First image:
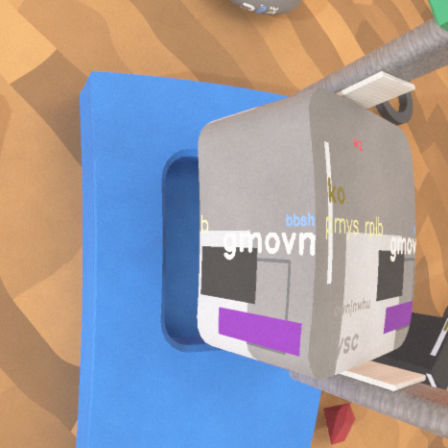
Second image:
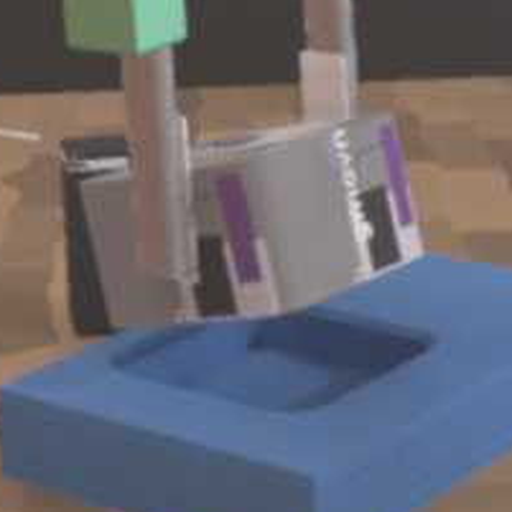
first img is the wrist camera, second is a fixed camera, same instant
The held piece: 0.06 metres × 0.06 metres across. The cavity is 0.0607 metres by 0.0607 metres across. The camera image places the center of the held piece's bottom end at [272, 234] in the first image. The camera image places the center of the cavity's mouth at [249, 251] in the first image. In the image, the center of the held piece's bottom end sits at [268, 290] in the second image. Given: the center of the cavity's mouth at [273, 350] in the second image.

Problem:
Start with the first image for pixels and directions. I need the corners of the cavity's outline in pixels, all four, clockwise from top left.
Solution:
[166, 153], [311, 167], [310, 335], [164, 348]
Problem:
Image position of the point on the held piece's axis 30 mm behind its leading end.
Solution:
[359, 235]
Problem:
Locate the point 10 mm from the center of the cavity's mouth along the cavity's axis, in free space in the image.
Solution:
[266, 251]
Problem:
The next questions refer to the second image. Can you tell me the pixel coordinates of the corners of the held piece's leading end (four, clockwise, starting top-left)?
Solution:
[97, 331], [250, 269], [436, 249], [288, 314]
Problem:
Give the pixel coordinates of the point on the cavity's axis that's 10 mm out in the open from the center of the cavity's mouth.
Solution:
[272, 311]
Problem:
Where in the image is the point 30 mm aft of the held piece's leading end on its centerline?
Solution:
[240, 169]
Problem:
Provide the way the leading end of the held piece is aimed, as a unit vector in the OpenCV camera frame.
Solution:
[0.22, 0.97, 0.05]
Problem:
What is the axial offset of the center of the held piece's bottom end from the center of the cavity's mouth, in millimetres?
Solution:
18 mm
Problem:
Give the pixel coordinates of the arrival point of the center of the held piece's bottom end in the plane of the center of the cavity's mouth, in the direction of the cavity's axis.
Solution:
[270, 358]
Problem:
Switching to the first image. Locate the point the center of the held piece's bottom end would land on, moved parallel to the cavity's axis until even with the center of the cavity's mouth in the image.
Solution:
[242, 235]
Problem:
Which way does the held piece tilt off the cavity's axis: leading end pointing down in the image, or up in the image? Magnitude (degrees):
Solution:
Up, 1°
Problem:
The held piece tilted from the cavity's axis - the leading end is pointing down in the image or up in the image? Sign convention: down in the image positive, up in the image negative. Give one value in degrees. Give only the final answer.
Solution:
-1
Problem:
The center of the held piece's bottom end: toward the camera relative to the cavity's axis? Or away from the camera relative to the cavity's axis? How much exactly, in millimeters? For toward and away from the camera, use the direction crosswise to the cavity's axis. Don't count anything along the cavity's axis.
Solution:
Toward, 3 mm
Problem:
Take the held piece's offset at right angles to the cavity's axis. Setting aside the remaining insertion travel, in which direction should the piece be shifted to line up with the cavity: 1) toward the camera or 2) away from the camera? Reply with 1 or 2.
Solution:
2
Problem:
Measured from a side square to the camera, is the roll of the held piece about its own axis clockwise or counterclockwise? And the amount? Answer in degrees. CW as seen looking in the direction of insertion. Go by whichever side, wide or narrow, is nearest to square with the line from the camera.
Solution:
Clockwise, 1°
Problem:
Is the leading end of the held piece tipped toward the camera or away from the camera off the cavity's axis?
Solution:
Toward
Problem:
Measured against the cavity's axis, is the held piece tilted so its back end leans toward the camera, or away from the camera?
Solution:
Away
